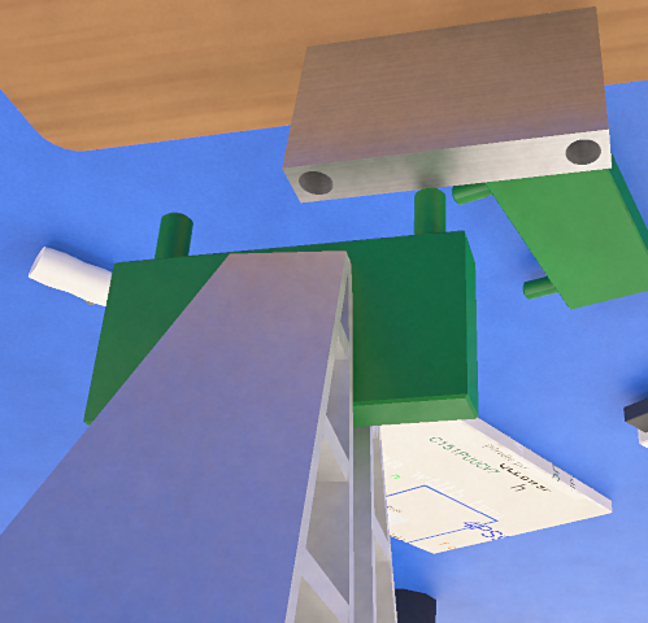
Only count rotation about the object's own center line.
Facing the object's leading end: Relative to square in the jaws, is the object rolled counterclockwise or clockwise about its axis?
clockwise
